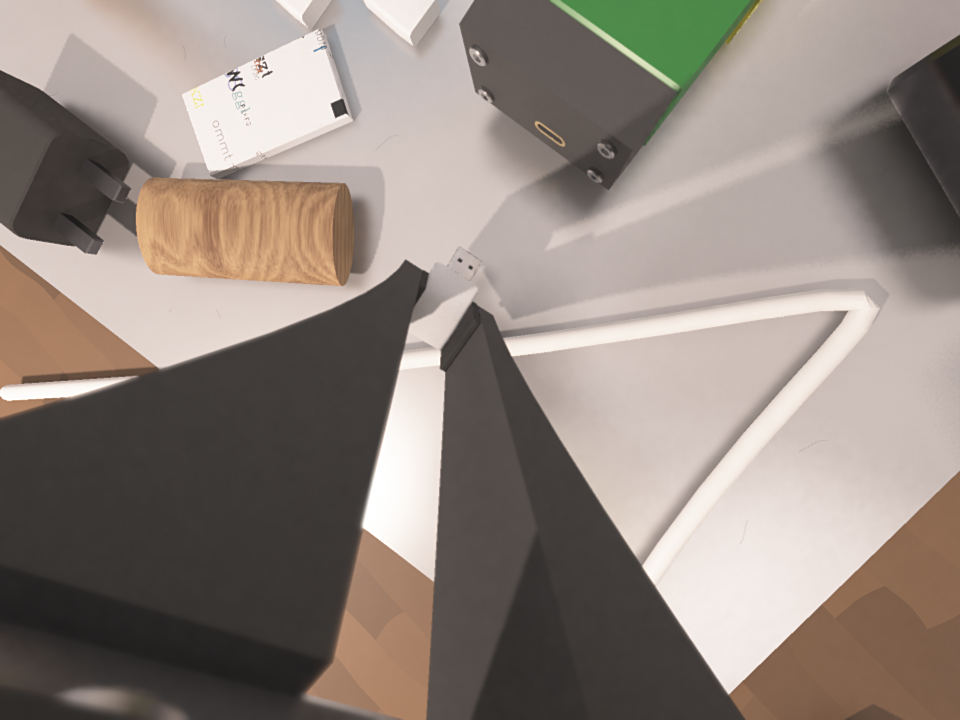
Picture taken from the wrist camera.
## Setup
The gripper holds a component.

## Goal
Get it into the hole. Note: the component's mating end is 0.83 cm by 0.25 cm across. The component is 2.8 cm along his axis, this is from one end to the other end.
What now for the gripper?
Swing the component's rear end 5° left and 7° away from the camera, pivoting on its tip. Roll it 20° counterclockwise, as seen from its rear end. Move the component 1.6 mm left and 3.8 mm away from the camera. Then guide it straight in.

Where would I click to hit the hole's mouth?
(550,133)

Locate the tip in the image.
(470,254)

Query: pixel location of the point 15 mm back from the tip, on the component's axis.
(443,298)

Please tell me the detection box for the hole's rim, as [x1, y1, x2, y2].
[537, 123, 562, 143]

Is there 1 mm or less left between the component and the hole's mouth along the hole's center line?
No

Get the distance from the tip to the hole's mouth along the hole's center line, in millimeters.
39.7

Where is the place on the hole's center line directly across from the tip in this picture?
(465,251)

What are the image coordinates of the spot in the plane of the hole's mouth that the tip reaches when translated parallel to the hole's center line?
(557,133)

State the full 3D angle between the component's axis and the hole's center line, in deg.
8
